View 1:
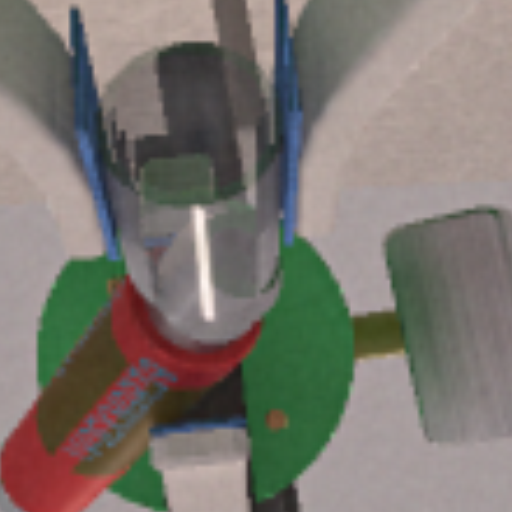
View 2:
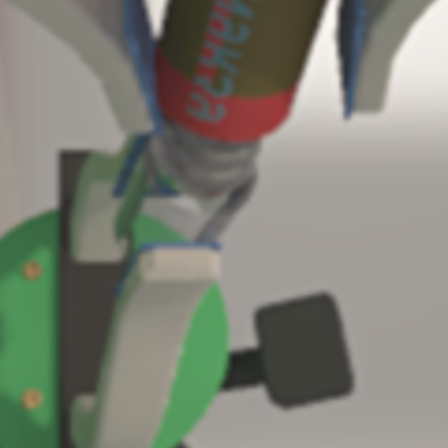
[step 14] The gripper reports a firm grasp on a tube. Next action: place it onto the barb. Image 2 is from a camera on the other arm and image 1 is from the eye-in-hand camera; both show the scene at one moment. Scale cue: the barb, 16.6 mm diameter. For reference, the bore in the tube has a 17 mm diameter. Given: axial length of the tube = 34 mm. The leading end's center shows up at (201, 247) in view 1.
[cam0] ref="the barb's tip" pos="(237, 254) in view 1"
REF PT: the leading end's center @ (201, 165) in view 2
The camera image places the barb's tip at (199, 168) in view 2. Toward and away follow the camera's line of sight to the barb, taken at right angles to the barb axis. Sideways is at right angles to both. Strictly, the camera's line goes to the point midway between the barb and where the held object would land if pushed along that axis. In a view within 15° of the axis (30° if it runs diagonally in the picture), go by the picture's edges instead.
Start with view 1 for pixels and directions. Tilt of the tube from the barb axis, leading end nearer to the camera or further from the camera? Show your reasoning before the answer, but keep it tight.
Leading end at (201, 247)
30 mm back along its center line: (191, 137)
If it were straight, that would be at (293, 134)
The difference has a component of 56.5 px nearer to the camera
At about 7.35 px/mm, that's 56.5 / 7.35 = 7.7 mm
Its back end leans asin(7.7 / 30) = 15° that way, so its leading end points further from the camera
So: Further
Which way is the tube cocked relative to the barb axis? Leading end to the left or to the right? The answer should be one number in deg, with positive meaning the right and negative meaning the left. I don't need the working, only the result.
+16
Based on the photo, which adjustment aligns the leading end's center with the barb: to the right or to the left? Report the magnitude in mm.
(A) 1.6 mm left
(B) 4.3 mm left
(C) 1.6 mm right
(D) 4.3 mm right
D
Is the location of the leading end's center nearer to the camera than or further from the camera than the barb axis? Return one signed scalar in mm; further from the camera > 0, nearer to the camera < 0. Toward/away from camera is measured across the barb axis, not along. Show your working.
View 1: leading end at (201, 247), barb at (237, 254)
View 2: leading end at (201, 165), barb at (199, 168)
Let g be the gap along the axis, d the offset away from view 1's camera, and s the offset to the right in view 1
s ≈ -4.3 mm
In view 1 it looks -2.4 mm out along the axis: 0.54 g + 0.84 d + 0.02 s = -2.4
In view 2 it looks 0.2 mm across the axis (right is positive): -0.49 d + 0.87 s = 0.2
Solving: g = 8.2 mm, d = -8.0 mm
So: -8.0
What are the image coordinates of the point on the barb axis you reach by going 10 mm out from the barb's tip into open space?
(265, 223)
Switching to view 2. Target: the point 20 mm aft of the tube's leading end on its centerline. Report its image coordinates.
(178, 204)
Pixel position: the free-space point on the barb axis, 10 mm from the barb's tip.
(187, 210)
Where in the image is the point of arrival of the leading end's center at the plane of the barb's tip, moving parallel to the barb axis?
(211, 131)
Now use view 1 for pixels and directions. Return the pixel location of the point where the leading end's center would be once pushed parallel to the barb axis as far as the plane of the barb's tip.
(181, 272)
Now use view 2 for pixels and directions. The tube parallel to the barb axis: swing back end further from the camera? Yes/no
No
